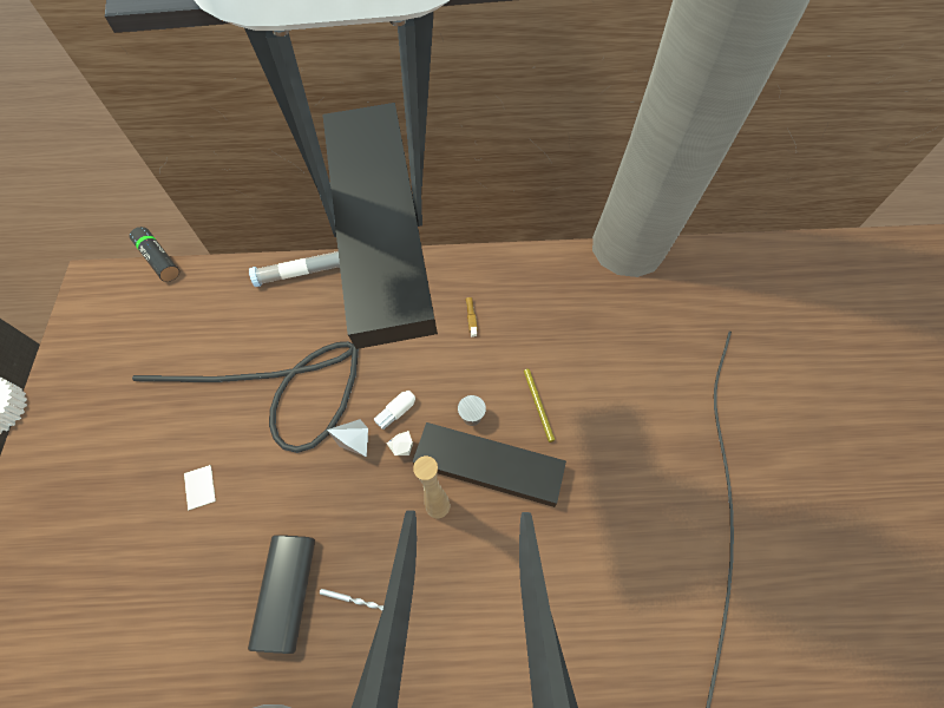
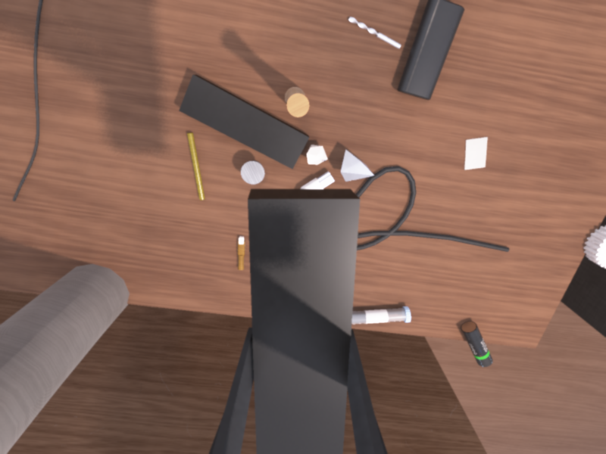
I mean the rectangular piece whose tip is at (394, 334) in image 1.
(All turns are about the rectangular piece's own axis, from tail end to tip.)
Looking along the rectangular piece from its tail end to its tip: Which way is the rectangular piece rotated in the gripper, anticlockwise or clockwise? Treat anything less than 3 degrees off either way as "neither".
clockwise
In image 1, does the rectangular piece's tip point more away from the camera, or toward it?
toward
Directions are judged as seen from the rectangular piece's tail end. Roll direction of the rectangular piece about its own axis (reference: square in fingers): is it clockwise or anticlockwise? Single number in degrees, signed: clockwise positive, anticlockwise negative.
+4
